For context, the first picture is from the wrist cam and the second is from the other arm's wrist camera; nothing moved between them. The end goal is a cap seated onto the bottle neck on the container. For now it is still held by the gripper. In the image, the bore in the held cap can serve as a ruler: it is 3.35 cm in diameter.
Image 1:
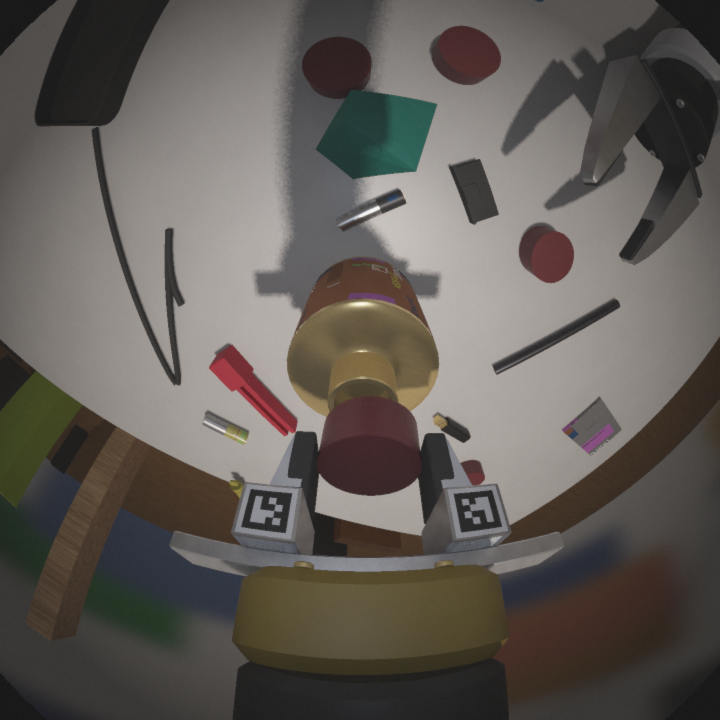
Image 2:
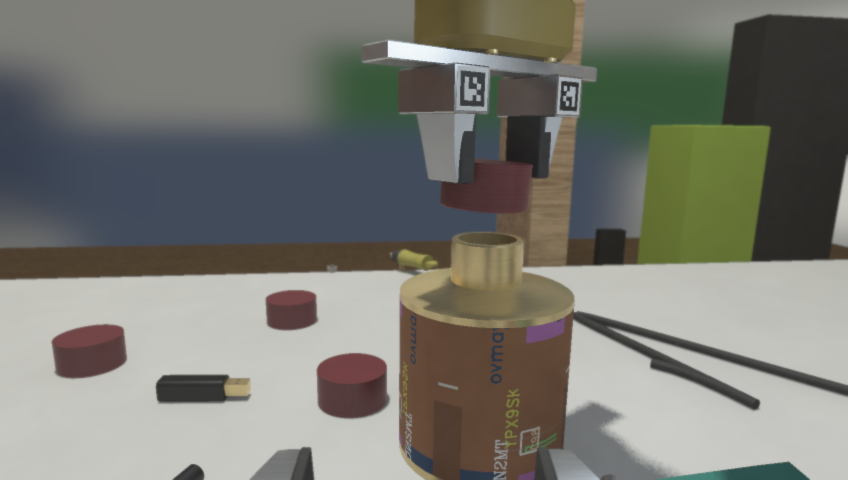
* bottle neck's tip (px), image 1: (363, 405)
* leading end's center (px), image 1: (370, 431)
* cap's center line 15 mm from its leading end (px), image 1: (369, 460)
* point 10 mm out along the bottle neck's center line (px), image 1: (363, 422)
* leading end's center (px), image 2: (483, 206)
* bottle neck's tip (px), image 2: (487, 238)
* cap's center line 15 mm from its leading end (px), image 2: (486, 171)
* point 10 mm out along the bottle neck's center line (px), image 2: (488, 216)
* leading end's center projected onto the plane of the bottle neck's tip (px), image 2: (482, 239)
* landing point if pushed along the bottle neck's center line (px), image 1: (370, 406)
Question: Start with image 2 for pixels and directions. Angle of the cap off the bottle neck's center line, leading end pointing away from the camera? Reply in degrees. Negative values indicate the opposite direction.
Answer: -1
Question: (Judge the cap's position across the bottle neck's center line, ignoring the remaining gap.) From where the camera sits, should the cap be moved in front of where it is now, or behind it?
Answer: behind
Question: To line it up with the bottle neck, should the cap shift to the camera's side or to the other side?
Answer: the other side
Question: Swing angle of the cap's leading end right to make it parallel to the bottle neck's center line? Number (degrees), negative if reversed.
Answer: 3
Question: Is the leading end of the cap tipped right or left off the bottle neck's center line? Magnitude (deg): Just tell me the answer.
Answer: left, 3°
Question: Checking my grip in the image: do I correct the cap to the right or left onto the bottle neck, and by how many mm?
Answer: Right, 2 mm
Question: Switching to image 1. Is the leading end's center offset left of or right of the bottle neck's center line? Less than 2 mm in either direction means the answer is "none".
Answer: right
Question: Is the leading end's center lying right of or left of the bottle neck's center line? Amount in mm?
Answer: right, 3 mm
